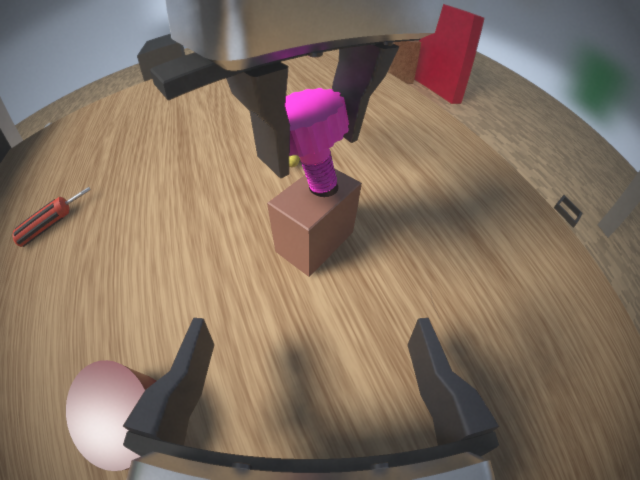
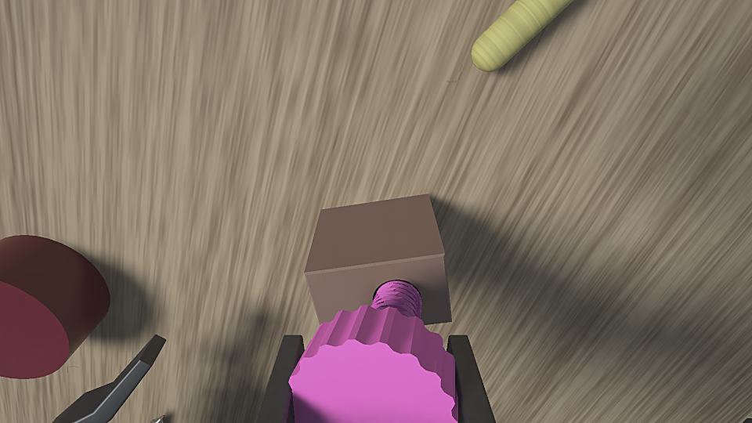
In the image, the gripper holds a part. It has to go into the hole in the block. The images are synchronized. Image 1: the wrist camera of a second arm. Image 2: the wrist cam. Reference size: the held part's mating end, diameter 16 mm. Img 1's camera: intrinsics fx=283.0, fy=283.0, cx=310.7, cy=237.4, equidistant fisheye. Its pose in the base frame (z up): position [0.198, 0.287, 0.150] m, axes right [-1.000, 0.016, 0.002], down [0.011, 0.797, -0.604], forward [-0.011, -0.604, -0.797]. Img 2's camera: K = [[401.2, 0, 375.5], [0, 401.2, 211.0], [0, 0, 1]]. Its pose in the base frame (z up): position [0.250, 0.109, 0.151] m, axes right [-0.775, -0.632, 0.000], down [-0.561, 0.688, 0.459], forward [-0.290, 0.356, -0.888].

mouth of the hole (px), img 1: (323,186)
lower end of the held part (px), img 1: (323,183)
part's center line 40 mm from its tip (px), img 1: (304,120)
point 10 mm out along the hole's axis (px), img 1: (324,172)
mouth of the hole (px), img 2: (396,299)
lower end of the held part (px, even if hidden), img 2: (398,300)
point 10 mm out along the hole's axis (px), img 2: (398,320)
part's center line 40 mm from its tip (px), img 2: (375,389)
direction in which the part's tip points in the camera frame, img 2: [0.19, -0.32, 0.93]
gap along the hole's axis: 2 mm
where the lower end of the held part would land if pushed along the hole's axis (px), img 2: (398,297)
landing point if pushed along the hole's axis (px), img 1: (323,185)
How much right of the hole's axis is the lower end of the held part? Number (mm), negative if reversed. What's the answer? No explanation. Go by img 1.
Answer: 0
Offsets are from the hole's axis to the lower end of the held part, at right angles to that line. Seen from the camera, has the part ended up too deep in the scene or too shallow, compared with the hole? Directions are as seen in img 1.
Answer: Too deep
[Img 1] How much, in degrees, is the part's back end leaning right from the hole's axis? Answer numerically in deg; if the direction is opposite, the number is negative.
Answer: -14
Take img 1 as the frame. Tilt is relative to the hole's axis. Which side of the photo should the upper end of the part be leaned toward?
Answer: The right.
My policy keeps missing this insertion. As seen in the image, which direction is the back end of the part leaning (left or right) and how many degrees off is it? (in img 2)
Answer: Left, 10 degrees
